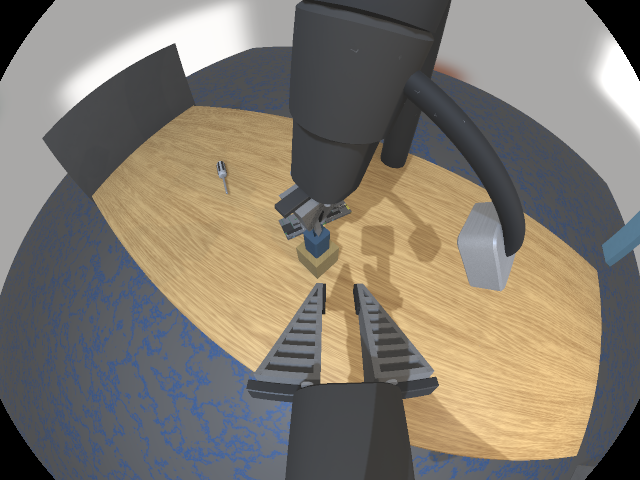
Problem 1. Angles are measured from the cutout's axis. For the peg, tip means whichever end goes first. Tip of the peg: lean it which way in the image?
Left

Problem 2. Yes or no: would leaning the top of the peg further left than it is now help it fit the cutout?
no

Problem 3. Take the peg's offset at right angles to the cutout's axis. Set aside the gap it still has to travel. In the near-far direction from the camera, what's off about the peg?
It's too near the camera.

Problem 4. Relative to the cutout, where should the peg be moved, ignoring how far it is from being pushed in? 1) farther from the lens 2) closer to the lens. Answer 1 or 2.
1

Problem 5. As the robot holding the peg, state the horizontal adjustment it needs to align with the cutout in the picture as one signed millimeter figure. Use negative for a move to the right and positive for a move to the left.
+3 mm
